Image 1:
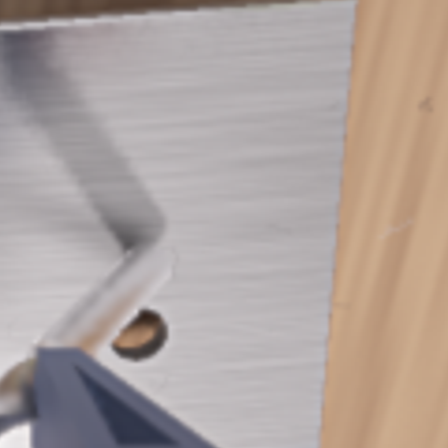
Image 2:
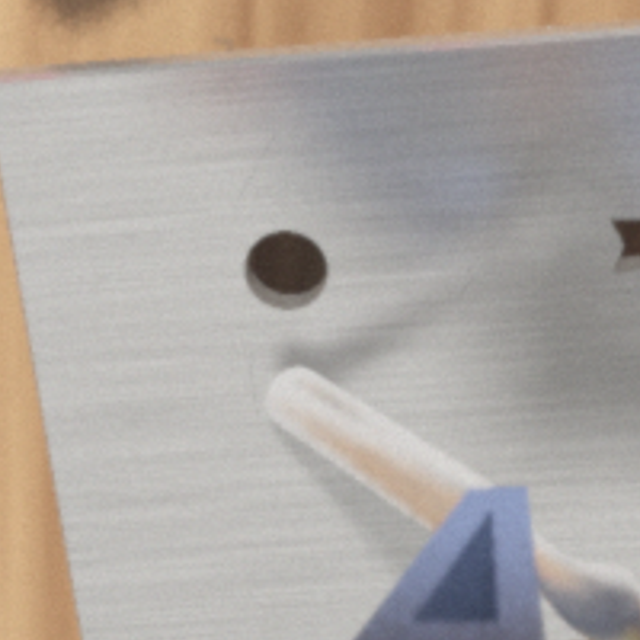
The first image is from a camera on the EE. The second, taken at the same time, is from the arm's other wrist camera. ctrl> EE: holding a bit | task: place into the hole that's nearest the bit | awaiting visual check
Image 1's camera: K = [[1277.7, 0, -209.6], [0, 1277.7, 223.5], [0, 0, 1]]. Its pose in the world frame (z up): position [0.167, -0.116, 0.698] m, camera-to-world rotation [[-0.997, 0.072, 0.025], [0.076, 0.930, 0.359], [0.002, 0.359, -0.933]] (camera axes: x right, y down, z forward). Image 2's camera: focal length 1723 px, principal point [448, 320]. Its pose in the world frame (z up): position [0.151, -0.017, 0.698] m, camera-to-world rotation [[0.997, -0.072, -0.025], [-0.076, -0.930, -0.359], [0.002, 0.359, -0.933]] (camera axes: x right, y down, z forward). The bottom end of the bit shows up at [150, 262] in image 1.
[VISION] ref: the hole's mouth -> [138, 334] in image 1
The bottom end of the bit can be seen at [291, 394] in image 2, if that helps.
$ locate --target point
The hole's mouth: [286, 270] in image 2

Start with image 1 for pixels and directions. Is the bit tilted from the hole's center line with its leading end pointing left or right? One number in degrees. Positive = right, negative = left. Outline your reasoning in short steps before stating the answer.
Leading end at [150, 262]
30 mm back along its center line: [25, 391]
If it were straight, that would be at [255, 417]
The difference has a component of 213.3 px left
At about 12.94 px/mm, that's 213.3 / 12.94 = 16.5 mm
Its tail end leans asin(16.5 / 30) = 33° that way, so its leading end points right
=> 33
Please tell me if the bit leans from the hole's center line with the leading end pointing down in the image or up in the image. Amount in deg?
1° up
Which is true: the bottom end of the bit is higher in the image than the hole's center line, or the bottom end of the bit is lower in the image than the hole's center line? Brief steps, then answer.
Leading end at [150, 262], hole at [138, 334]
Gap along the axis ≈ 2.1 mm
Pushed straight in, it lands at [144, 254]
Its miss has a component of 80.5 px up in the image
Scale that way ≈ 9.18 px/mm
Offset = 80.5 / 9.18 = 8.8 mm
=> Higher
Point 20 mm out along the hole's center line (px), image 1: [197, 436]
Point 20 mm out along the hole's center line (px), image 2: [258, 379]
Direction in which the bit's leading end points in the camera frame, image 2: [-0.55, -0.28, 0.78]
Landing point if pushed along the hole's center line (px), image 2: [293, 383]
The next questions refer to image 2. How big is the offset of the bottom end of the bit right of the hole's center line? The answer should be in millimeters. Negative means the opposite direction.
2.3
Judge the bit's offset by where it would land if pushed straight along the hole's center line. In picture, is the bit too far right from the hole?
Yes
